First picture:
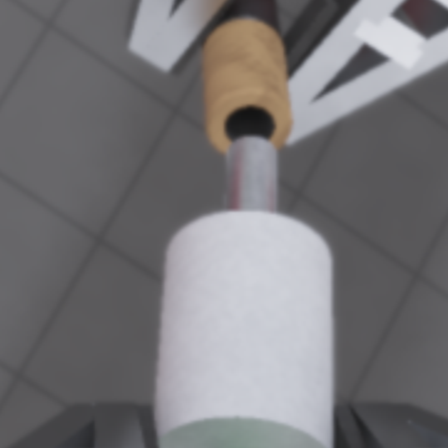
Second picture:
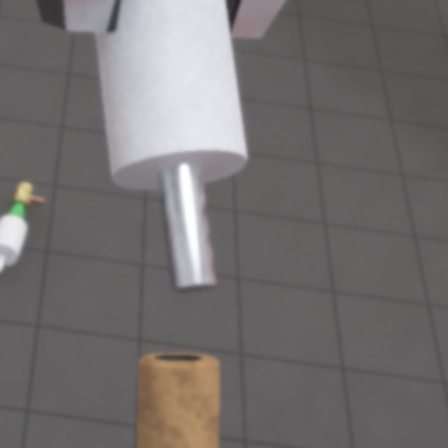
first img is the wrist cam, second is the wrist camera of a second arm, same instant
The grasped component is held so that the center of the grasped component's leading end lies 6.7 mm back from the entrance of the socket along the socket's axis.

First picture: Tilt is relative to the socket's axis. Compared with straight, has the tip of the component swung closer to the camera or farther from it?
closer
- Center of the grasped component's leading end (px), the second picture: [194, 288]
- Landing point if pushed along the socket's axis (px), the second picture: [193, 359]
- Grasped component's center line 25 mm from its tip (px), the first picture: [243, 408]
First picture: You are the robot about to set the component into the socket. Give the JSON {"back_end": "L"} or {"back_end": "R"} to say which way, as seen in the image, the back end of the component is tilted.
{"back_end": "L"}
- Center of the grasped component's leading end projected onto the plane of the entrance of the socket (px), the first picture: [247, 109]
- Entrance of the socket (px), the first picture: [249, 126]
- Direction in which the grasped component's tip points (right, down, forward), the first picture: [0.11, -0.77, 0.63]
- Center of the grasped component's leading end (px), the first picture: [251, 152]
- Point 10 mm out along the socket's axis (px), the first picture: [255, 192]
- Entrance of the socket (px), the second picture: [178, 357]
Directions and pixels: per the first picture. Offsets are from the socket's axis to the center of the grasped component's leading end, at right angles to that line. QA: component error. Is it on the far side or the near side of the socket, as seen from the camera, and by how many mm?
Near side, 2 mm
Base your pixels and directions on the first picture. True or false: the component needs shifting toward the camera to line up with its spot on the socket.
False
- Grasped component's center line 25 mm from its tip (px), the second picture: [162, 39]
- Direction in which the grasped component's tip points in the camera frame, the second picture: [0.10, 0.98, -0.19]
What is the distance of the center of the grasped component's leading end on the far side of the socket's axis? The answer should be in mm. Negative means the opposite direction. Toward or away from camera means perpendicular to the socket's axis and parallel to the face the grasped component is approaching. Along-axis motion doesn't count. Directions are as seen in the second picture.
-1
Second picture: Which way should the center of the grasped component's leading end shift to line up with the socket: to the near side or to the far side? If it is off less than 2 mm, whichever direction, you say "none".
none
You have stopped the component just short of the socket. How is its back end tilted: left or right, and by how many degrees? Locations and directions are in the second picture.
Left, 7.5°
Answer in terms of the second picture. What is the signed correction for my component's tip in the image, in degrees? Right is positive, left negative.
-7.5°
